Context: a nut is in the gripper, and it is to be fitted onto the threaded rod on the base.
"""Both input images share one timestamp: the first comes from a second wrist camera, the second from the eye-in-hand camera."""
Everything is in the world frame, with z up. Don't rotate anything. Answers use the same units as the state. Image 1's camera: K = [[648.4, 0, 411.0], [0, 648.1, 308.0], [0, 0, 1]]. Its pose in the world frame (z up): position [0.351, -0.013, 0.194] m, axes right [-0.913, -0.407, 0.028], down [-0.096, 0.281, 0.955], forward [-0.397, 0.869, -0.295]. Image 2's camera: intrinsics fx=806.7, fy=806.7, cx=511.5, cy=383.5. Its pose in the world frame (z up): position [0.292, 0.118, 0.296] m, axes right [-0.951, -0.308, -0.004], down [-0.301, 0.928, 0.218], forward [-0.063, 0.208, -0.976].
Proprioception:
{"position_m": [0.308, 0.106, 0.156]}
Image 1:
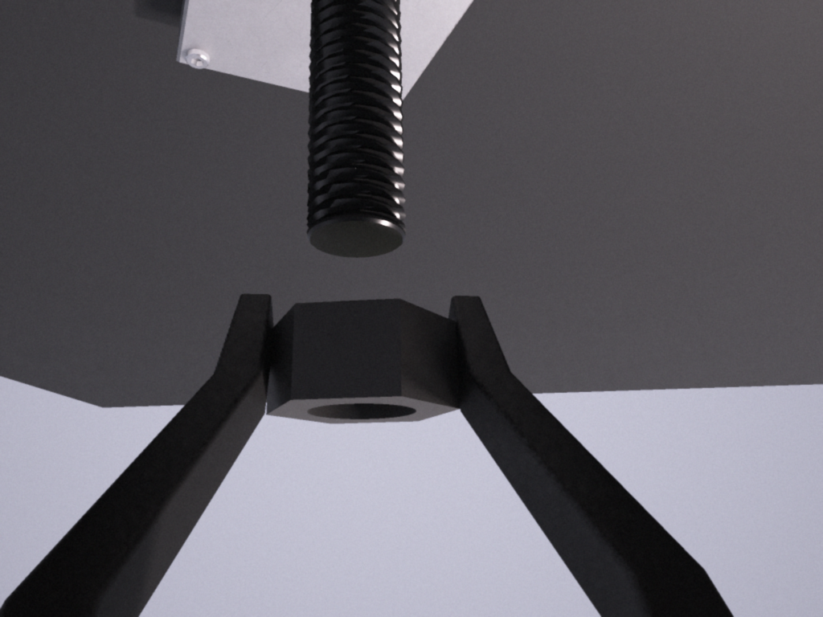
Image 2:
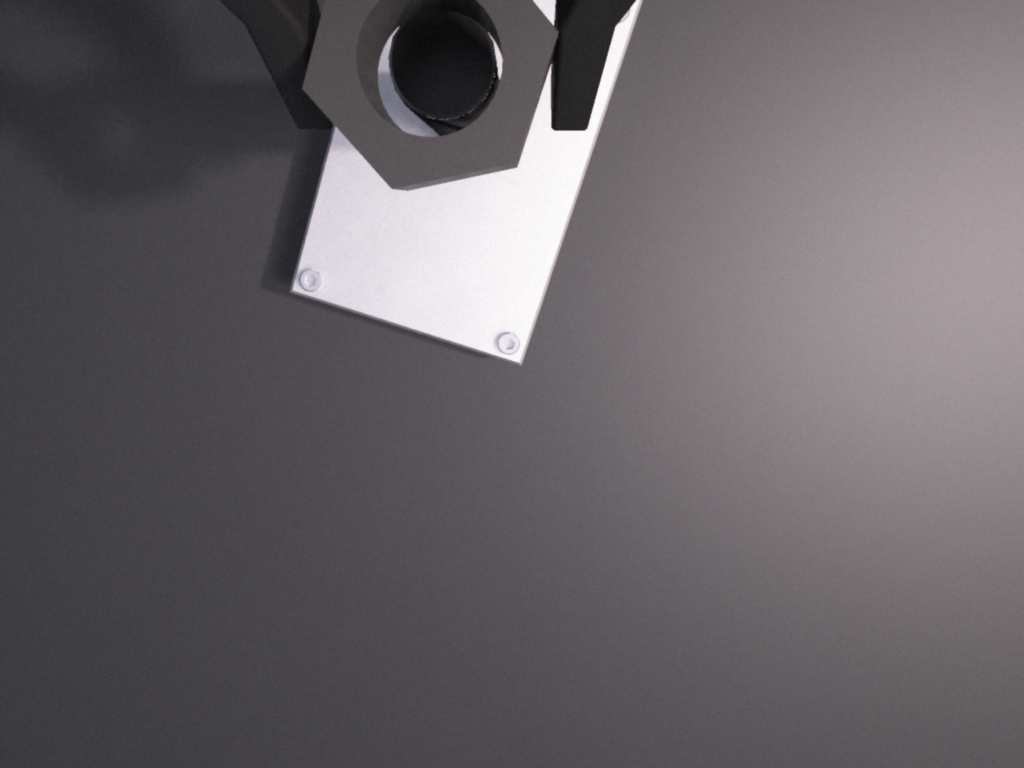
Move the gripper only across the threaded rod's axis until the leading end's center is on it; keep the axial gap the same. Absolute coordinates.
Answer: [0.311, 0.102, 0.156]
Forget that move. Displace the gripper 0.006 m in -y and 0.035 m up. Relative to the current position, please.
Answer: [0.000, -0.006, 0.035]
